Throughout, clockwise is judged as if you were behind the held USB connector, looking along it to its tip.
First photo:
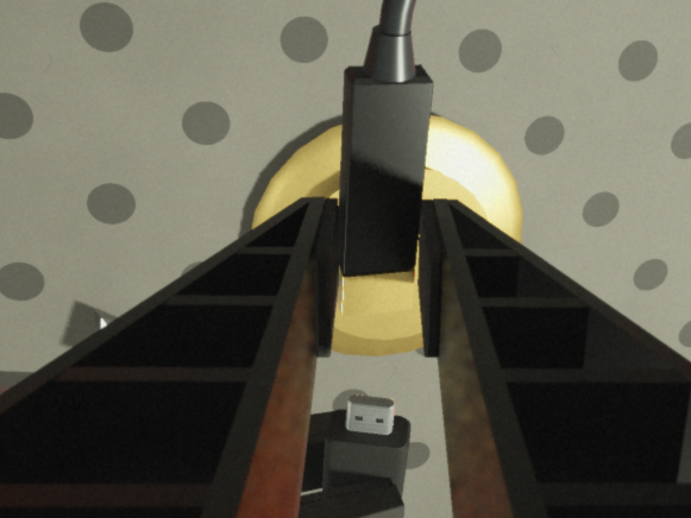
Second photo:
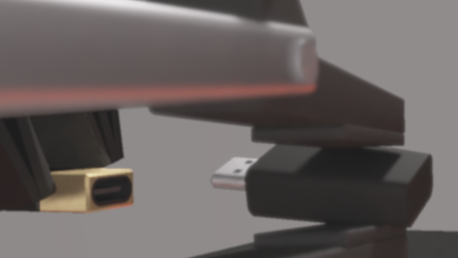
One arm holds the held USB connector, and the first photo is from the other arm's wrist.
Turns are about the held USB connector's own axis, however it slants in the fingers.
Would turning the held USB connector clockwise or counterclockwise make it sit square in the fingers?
Clockwise

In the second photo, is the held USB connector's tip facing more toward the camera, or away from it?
Away

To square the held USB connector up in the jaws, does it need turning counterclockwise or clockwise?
Clockwise
